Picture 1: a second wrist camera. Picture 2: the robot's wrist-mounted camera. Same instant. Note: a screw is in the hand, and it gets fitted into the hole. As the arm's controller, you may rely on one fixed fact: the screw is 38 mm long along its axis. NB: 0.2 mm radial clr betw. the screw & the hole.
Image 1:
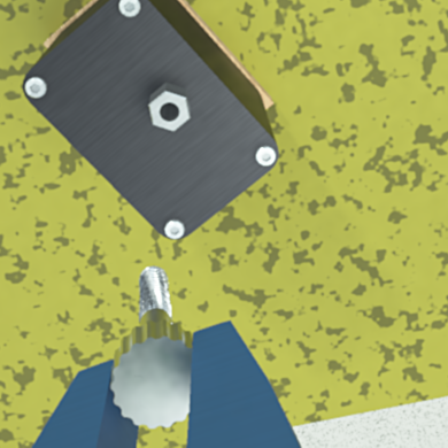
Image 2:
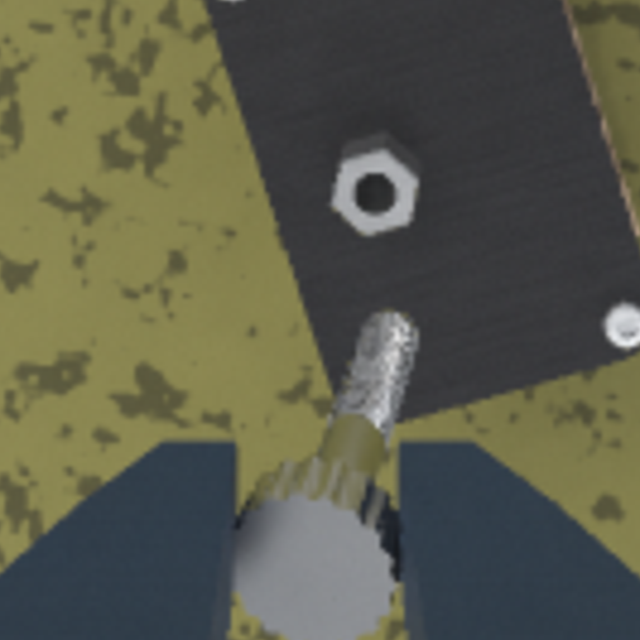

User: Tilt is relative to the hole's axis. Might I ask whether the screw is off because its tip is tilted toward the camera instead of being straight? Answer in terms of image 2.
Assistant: Yes

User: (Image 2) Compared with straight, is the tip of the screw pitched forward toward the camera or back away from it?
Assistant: The tip is pitched forward toward the camera.

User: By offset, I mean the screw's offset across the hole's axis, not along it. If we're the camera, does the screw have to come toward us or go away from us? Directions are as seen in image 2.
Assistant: away from us

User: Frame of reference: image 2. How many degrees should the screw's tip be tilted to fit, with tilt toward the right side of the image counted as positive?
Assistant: -7°

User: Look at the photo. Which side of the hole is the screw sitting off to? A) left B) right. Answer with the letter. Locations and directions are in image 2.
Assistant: B
